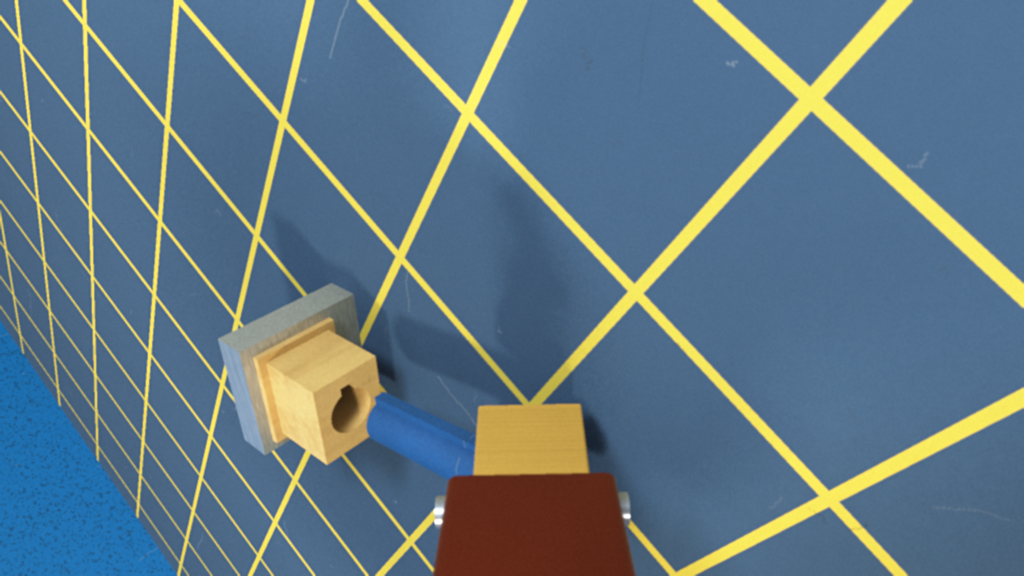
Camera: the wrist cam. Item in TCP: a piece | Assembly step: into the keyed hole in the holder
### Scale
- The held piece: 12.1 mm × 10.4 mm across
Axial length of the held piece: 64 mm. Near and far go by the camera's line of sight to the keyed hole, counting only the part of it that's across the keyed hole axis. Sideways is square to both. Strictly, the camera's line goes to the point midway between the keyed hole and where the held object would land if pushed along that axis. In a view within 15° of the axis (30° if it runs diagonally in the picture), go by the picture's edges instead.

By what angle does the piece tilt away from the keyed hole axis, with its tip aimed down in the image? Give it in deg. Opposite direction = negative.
3
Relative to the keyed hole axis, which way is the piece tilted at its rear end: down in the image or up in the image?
Up
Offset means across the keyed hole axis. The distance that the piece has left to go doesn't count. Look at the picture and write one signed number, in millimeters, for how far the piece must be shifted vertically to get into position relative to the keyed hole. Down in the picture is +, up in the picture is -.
+2.3 mm
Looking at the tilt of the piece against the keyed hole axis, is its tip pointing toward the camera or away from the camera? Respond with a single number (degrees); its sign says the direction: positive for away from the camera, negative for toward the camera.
5
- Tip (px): [382, 418]
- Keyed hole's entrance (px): [351, 410]
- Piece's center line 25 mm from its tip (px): [459, 456]
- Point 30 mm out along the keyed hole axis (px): [439, 466]
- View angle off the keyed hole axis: 49°
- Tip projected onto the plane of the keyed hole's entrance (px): [355, 401]
